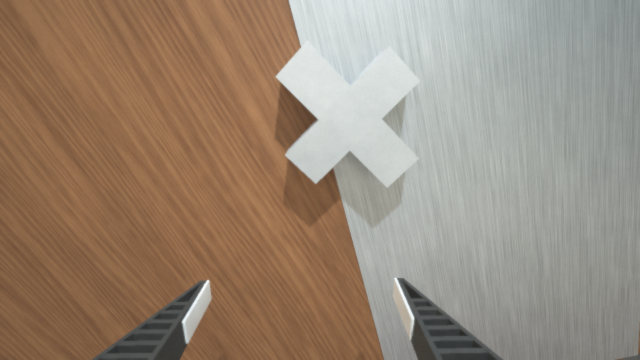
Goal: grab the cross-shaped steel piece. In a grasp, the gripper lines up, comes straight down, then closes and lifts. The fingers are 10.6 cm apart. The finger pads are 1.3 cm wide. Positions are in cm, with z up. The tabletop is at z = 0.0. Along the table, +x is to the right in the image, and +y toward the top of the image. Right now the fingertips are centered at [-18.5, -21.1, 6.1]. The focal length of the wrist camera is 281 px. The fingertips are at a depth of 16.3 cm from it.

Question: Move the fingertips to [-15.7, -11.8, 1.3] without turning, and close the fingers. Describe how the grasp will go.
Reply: It's held firmly, and lifts cleanly.

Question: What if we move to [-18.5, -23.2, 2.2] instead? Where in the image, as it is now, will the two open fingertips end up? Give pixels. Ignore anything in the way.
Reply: [233, 279] and [377, 277]

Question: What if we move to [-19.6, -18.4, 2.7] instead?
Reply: [209, 221] and [367, 219]

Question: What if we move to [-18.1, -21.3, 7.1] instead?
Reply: [212, 303] and [405, 301]

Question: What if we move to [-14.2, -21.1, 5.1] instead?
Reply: [287, 278] and [459, 276]

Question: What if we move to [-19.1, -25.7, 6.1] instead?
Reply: [209, 352] and [378, 349]

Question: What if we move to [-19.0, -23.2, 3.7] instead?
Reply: [219, 293] and [375, 291]
